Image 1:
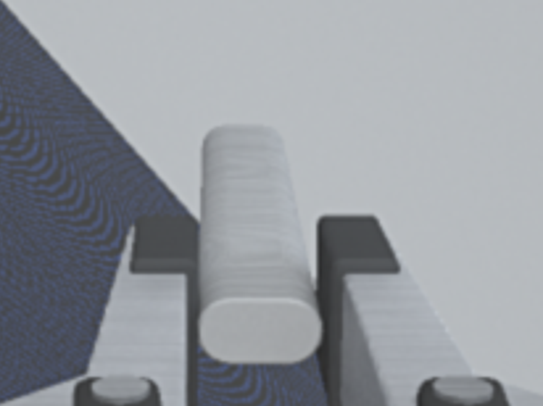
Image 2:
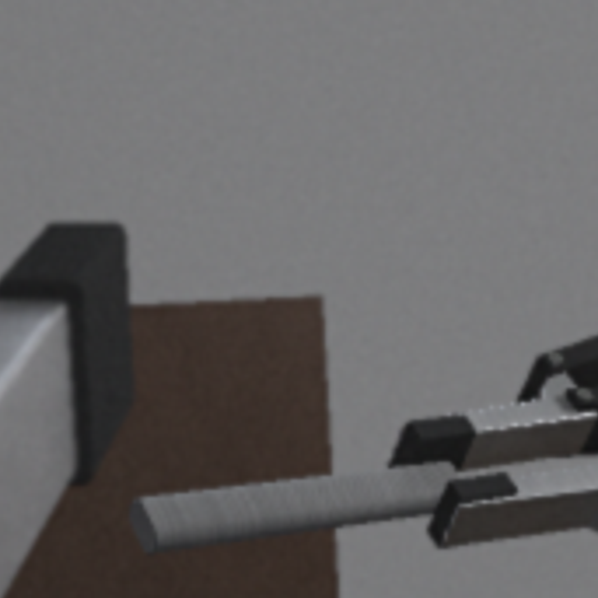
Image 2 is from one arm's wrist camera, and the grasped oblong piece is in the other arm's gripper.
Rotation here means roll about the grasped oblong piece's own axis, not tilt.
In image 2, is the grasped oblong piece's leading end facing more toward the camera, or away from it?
Toward

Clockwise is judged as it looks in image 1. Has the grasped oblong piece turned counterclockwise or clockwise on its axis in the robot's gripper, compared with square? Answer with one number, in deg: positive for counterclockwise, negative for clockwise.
0
